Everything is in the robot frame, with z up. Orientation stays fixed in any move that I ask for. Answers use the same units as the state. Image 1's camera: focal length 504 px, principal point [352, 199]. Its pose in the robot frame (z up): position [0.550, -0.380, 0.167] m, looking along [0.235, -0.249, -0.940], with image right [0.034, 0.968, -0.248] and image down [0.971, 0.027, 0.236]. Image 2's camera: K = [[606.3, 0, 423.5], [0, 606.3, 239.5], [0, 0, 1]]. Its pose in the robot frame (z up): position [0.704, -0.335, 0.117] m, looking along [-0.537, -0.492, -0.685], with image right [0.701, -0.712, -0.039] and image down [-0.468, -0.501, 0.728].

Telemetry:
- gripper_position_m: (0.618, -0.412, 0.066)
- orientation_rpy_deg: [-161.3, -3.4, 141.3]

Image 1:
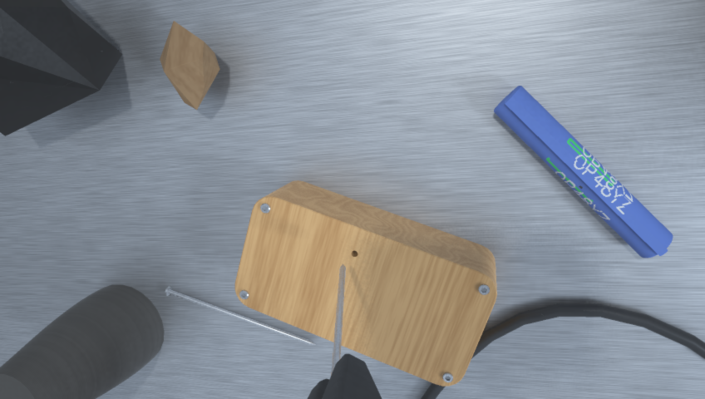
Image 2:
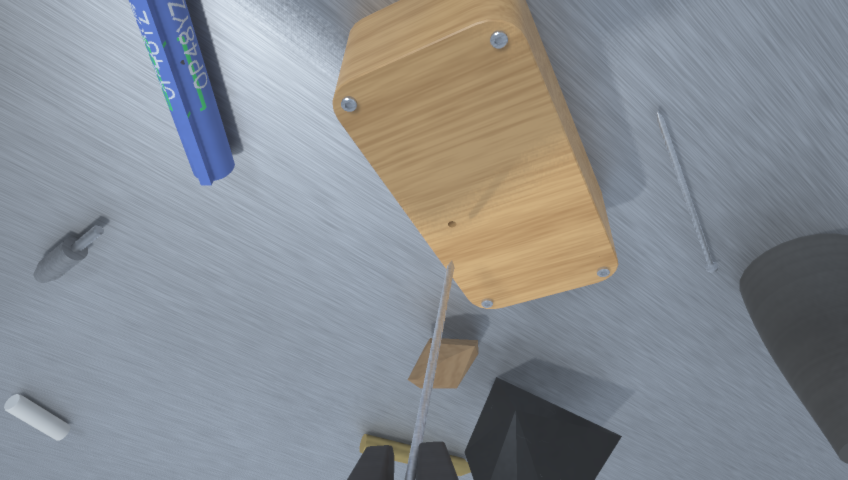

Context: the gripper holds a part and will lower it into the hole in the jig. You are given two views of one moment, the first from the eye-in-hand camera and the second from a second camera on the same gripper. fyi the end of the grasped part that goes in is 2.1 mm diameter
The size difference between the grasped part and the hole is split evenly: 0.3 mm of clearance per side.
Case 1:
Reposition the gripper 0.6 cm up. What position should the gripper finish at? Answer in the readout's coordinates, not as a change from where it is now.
(0.618, -0.412, 0.072)

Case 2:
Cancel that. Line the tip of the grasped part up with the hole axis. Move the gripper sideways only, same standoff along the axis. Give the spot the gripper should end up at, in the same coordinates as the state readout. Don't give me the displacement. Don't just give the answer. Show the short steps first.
Now at (0.618, -0.412, 0.066)
Move by (0.001, 0.001, 0.000)
x: 0.618 + 0.001 = 0.619
y: -0.412 + 0.001 = -0.411
z: 0.066 + 0.000 = 0.066
Answer: (0.619, -0.411, 0.066)

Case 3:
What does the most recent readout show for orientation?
[-161.3, -3.4, 141.3]
